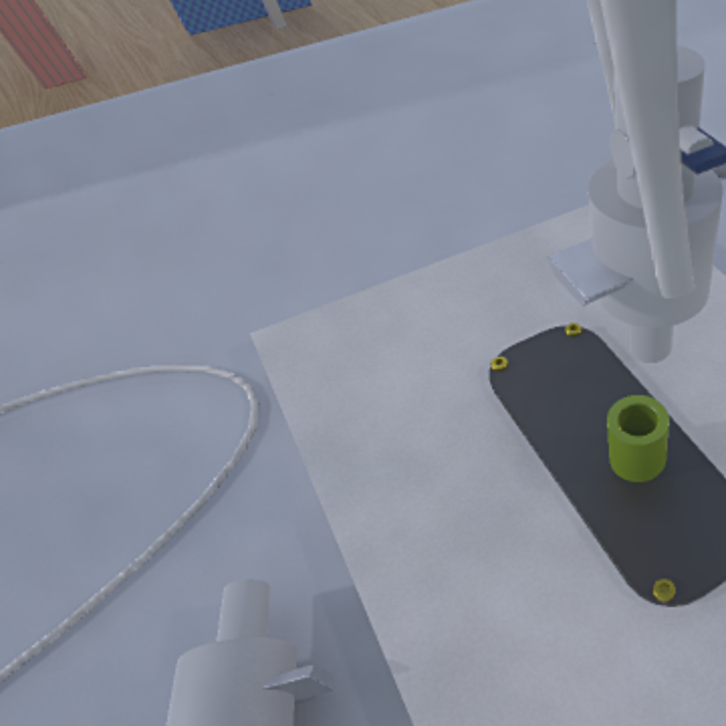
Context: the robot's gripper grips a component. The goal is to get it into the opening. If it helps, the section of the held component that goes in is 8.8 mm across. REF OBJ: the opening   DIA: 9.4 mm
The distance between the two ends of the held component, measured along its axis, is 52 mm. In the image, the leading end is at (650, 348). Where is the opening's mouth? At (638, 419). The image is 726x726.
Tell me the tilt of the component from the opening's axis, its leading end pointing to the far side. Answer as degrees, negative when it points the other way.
0.0

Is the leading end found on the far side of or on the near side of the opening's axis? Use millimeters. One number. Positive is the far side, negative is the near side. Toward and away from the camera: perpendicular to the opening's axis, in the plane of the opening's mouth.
0.4

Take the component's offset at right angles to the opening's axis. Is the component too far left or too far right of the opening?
right
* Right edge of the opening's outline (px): (658, 419)
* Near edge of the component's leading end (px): (650, 363)
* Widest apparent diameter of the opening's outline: 40 px
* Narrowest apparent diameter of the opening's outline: 32 px
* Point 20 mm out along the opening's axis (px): (638, 361)
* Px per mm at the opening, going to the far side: 3.4
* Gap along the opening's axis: 23.7 mm
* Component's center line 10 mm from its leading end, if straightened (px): (651, 310)
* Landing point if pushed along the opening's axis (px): (648, 418)
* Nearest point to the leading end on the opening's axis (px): (638, 349)
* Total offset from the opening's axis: 2.4 mm
